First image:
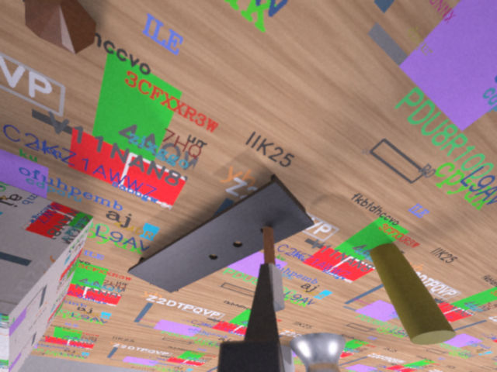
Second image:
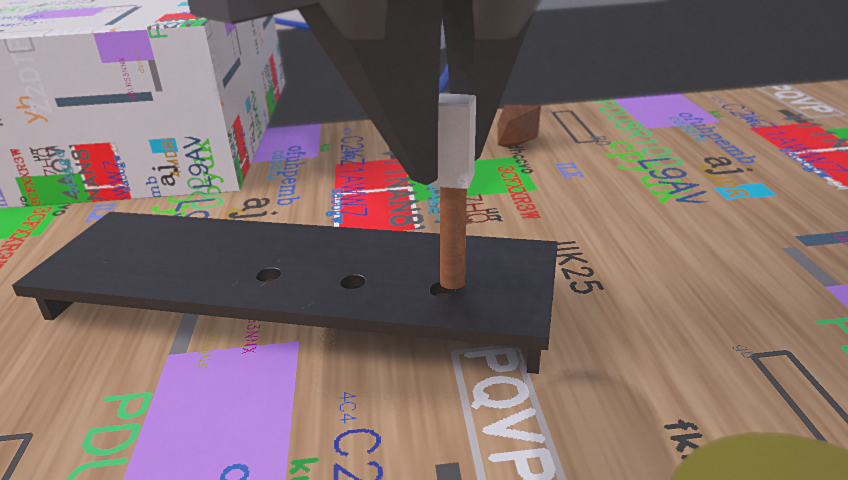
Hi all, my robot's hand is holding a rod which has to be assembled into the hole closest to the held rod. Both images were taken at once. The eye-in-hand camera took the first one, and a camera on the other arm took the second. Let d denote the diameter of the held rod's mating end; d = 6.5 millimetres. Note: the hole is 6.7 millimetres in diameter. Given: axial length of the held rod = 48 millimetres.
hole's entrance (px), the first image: [265, 230]
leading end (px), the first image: [268, 230]
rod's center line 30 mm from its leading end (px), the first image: [270, 272]
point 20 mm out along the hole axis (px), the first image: [266, 256]
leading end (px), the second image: [452, 282]
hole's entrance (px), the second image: [442, 289]
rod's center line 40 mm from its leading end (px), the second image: [453, 134]
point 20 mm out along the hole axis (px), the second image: [439, 222]
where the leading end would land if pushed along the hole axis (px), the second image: [452, 288]
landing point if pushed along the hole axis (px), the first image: [268, 228]
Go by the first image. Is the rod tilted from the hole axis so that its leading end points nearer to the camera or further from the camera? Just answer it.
further
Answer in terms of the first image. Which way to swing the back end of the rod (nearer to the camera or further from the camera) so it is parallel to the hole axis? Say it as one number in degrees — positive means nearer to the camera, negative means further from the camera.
-3
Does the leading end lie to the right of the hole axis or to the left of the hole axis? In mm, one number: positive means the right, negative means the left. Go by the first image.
1.8
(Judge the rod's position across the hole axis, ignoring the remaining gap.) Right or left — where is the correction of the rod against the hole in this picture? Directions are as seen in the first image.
Left
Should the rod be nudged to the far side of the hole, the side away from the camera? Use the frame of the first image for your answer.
Yes
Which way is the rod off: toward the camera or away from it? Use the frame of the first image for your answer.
Toward the camera, 2.0 mm.
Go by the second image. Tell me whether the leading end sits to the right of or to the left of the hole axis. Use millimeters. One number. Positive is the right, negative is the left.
2.7
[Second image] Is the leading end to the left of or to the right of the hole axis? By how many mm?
right, 2.7 mm
